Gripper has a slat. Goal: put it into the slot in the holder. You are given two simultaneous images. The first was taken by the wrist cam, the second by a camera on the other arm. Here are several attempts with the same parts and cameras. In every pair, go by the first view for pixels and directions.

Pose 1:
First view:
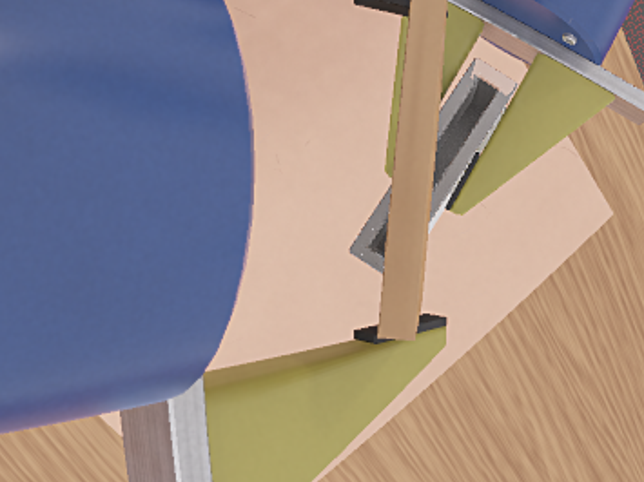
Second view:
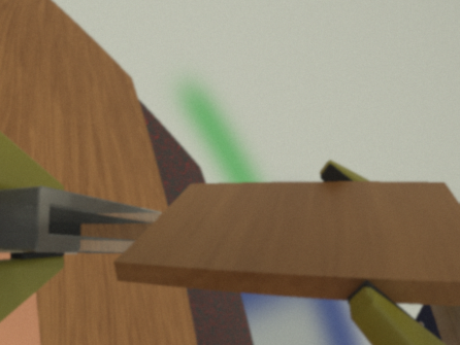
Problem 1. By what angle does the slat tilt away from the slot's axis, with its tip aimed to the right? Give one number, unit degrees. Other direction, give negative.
1
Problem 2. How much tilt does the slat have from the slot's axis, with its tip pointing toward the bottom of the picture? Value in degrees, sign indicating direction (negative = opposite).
1
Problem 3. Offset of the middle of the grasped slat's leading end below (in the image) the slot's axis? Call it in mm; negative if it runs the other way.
9.4
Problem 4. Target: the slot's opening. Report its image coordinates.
(434, 165)

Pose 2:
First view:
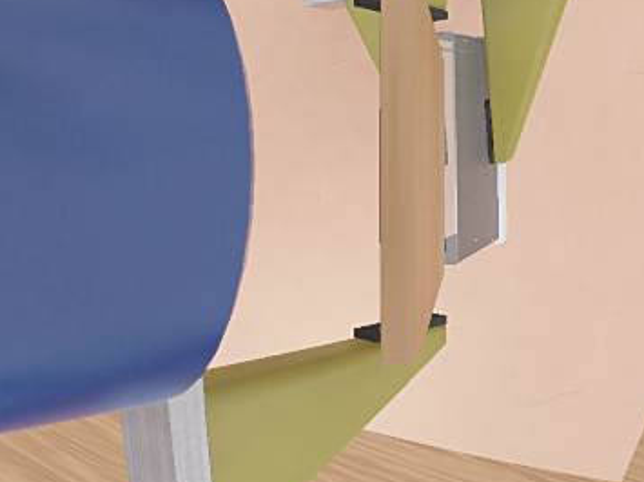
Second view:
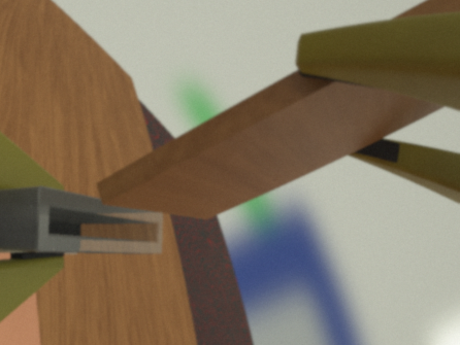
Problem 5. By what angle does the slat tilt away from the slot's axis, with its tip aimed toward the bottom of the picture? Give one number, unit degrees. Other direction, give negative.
1
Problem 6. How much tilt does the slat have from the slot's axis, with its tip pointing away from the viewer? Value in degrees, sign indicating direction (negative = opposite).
21
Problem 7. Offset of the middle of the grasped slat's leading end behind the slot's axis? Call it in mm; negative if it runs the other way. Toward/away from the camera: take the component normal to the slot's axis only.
-5.9
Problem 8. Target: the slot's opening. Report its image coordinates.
(431, 149)

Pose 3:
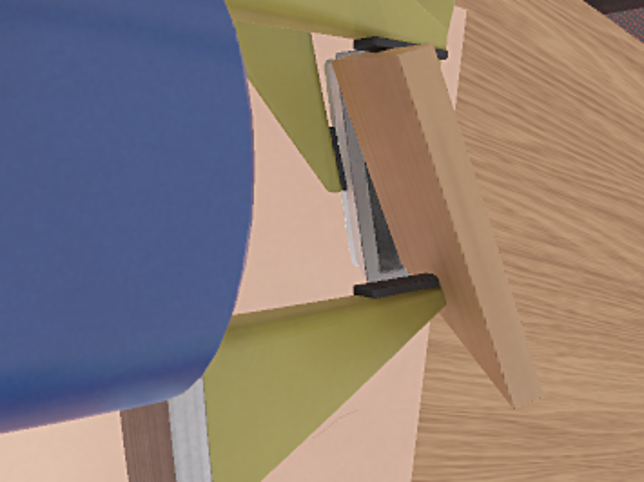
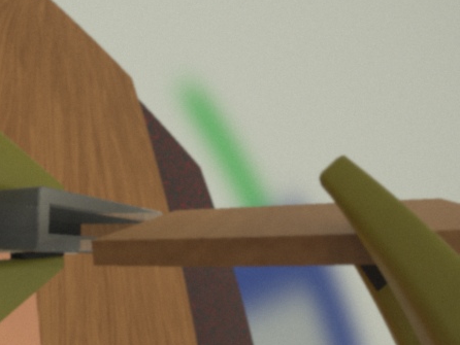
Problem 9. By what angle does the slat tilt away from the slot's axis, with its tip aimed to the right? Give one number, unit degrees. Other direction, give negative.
-3
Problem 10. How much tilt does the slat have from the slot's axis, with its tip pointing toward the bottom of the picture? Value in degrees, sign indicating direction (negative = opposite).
-4
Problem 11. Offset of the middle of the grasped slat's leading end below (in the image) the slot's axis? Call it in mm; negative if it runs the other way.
-2.9
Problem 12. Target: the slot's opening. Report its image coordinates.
(377, 169)
